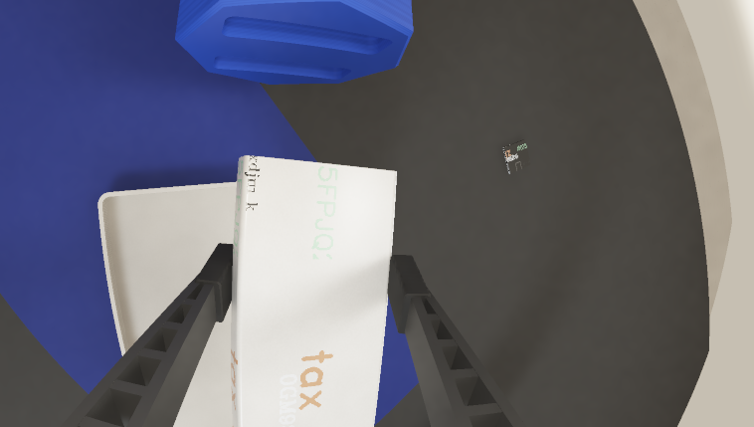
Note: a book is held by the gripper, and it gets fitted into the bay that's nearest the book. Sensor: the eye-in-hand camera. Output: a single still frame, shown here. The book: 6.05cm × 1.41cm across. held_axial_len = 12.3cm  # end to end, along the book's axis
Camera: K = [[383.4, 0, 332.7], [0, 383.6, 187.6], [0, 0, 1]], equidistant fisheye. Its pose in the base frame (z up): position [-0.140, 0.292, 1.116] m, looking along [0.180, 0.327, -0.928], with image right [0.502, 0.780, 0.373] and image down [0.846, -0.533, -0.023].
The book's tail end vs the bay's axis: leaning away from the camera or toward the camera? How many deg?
0°
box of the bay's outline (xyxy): [220, 15, 395, 55]

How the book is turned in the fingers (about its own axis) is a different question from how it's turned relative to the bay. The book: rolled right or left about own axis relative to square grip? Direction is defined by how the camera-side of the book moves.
right

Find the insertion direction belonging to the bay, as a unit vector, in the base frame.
[-0.84, 0.54, 0.00]

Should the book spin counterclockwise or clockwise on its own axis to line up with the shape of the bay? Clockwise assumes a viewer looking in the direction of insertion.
counterclockwise

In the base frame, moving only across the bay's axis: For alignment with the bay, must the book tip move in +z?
yes
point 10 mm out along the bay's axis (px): (308,60)
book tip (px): (320,164)
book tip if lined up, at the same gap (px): (307,162)

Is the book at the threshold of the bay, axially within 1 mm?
no

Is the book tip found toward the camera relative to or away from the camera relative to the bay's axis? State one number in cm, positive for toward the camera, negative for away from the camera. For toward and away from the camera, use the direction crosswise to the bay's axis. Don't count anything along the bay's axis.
-1.04

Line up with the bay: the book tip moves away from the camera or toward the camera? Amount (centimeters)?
1.04 cm toward

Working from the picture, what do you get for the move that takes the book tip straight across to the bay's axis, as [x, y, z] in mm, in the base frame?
[-4.2, -6.6, 8.3]
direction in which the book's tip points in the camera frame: [0.06, -1.00, 0.03]
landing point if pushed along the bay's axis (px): (321,46)

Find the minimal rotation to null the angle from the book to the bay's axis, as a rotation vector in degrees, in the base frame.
[-1, -1, 4]

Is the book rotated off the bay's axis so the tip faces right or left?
right

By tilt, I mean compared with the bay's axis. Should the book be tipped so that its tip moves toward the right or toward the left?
Its tip should move toward the left.
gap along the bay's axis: 4.73 cm
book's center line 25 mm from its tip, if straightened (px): (320,231)
